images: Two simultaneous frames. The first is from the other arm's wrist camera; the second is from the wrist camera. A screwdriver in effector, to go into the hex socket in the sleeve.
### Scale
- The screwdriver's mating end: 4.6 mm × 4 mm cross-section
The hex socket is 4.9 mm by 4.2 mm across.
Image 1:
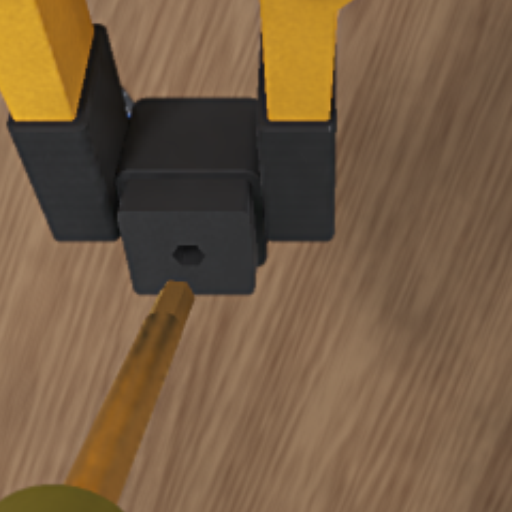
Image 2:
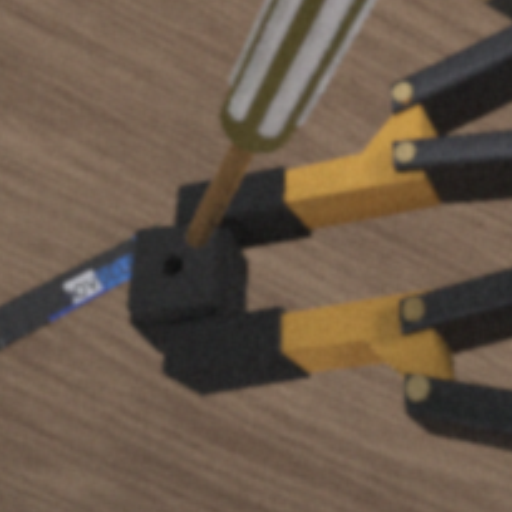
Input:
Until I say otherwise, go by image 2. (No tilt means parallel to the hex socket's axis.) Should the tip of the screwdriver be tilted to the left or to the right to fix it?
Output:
The tip should be tilted to the right.

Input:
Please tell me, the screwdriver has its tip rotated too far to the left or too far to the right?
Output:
Too far to the left.

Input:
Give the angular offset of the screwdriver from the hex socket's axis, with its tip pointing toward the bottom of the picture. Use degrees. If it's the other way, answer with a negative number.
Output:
3.8

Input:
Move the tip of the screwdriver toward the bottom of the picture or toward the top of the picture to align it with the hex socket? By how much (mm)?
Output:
Up, 0.1 mm

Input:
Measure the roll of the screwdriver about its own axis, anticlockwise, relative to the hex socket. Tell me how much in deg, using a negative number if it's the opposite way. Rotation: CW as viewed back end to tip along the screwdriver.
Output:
-5.6
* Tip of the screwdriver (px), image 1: (177, 295)
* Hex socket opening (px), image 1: (188, 255)
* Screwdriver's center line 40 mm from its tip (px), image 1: (93, 487)
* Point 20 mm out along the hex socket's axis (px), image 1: (172, 369)
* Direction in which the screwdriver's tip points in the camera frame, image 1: [0.02, -0.32, 0.95]
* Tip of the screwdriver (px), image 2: (196, 238)
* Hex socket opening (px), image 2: (172, 265)
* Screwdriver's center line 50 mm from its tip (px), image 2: (260, 115)
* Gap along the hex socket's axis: 15.6 mm
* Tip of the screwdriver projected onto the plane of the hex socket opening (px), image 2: (216, 266)
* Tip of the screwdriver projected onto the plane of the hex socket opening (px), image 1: (190, 208)

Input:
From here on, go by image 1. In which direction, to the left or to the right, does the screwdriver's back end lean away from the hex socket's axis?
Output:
Left

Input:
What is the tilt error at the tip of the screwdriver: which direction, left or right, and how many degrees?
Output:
Right, 6.1°
